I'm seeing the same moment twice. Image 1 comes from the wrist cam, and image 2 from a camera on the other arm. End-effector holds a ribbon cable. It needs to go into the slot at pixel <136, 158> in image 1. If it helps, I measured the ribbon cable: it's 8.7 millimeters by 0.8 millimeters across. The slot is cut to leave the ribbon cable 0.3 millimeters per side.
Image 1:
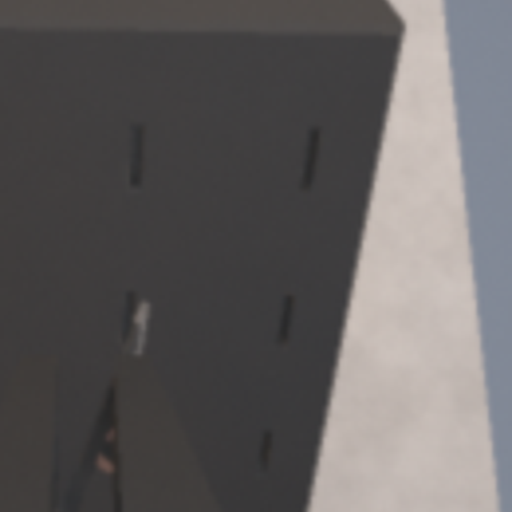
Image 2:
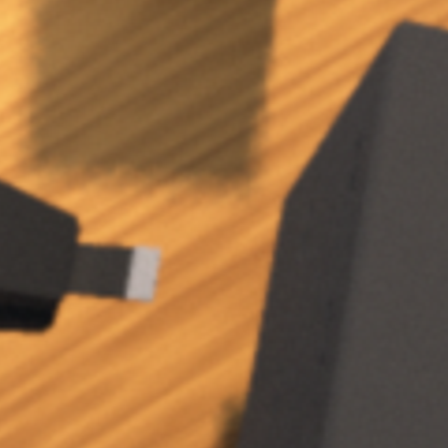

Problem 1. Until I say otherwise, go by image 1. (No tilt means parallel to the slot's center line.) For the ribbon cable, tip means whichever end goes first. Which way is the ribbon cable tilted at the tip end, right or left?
Right

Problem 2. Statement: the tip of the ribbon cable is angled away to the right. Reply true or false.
true

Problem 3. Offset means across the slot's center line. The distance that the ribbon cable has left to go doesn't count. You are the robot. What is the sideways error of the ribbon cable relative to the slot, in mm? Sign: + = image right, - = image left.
-1 mm

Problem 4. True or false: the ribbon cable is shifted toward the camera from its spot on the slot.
False

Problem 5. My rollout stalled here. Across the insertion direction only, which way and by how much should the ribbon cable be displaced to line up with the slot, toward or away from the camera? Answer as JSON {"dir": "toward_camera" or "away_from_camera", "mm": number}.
{"dir": "toward_camera", "mm": 13}

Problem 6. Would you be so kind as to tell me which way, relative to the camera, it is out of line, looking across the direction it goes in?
Away from the camera
